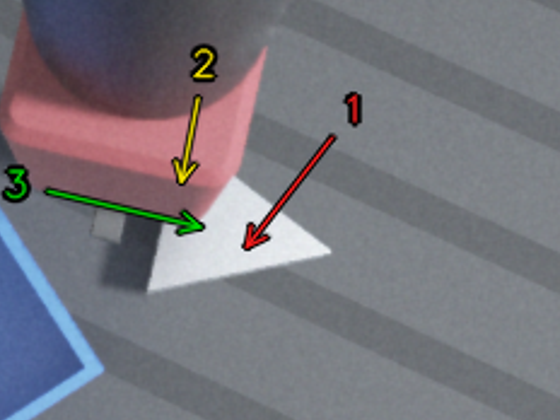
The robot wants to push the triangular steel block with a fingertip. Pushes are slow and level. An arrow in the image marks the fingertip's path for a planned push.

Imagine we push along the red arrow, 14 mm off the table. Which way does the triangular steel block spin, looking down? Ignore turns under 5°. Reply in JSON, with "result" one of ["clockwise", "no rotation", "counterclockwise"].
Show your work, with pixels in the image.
The push goes from (332, 137) to (247, 246).
In the image, it goes mostly down.
The center of mass is at (217, 230).
The push's line passes right of the center of mass.
Pushing down, right of the center of mass, turns it clockwise.
Answer: {"result": "clockwise"}
